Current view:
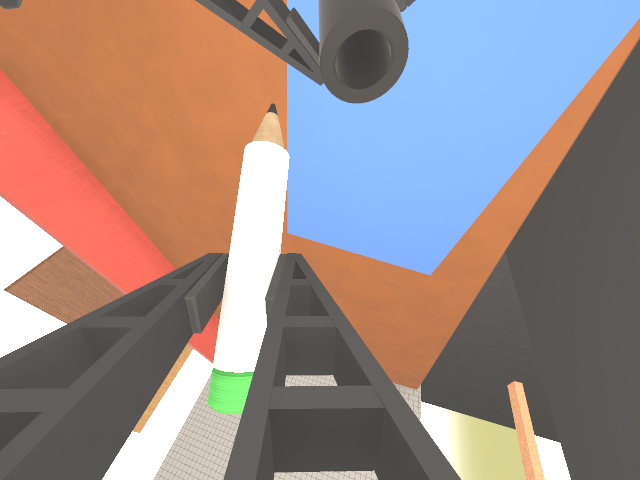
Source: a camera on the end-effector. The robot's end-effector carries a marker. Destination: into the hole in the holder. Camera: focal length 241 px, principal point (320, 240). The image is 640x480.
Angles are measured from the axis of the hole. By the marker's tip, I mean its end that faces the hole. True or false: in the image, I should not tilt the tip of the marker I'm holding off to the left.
False
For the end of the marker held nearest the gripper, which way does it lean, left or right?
left
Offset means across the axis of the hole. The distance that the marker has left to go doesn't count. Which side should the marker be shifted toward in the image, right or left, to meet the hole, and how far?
Right, 31.0 mm
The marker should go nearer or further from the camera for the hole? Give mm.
Nearer, 8.2 mm.
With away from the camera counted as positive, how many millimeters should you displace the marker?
-8.2 mm
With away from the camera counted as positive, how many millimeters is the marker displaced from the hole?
8.2 mm
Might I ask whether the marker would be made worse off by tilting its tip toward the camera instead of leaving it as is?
Yes
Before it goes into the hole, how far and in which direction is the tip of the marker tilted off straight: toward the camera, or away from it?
11° toward the camera
